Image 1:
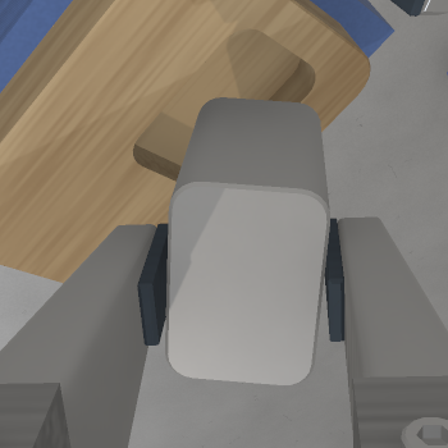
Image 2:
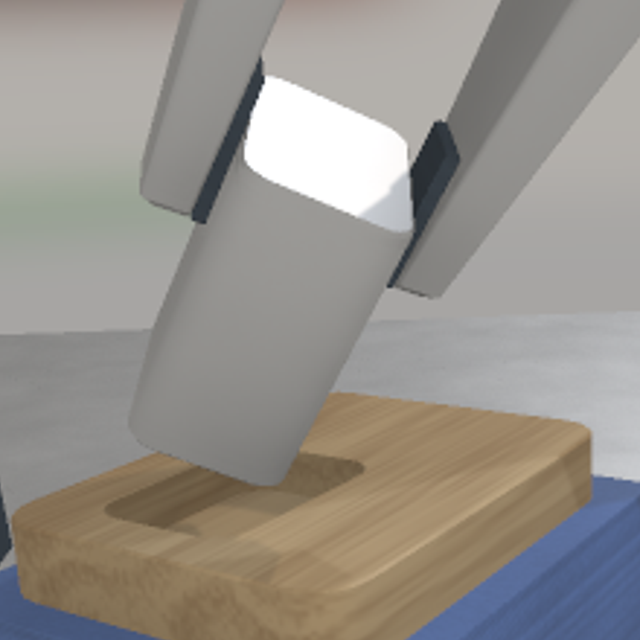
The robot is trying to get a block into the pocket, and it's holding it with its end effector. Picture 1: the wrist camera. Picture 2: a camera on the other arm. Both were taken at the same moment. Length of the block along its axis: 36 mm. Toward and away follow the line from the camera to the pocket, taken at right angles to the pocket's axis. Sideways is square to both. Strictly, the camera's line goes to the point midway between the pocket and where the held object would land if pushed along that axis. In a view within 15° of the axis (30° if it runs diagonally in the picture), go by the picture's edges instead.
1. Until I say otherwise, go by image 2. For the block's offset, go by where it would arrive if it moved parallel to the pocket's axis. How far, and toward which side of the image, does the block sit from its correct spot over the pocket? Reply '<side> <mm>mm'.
left 2.0mm

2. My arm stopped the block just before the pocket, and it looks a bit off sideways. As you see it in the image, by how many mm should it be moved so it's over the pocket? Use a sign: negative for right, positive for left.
-2.0 mm

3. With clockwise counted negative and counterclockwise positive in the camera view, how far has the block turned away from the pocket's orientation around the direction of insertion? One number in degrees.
+38°

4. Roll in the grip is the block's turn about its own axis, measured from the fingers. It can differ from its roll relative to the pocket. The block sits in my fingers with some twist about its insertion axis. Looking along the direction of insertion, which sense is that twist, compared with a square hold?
Clockwise

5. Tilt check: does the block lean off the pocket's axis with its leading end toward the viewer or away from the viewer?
away

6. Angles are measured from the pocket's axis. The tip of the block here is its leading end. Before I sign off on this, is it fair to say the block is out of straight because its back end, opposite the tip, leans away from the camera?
No

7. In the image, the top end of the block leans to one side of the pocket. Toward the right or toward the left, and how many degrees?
Toward the right, 24°

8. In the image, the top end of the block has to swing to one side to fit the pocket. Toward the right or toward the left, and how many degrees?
Toward the left, 24°

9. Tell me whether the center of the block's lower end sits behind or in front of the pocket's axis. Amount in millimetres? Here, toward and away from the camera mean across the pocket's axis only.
behind, 7.3 mm

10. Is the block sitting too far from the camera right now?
Yes
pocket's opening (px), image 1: x=225, y=115
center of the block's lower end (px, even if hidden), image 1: x=255, y=182
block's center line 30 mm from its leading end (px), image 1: x=246, y=268
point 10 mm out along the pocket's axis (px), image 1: x=248, y=155
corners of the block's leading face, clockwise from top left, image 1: x=201, y=97, x=319, y=106, x=304, y=260, x=195, y=252
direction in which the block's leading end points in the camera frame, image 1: [0.06, -0.40, 0.92]
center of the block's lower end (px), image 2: x=215, y=400
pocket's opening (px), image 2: x=239, y=487
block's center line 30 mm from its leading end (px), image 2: x=310, y=196
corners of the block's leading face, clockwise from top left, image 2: x=159, y=317, x=290, y=366, x=278, y=493, x=125, y=440
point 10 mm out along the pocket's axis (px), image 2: x=233, y=406
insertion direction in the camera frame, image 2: [0.04, 0.96, 0.29]
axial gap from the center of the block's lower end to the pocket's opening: 9.1 mm
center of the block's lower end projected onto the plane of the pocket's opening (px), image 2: x=221, y=470
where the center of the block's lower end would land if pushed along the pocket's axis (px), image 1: x=234, y=146
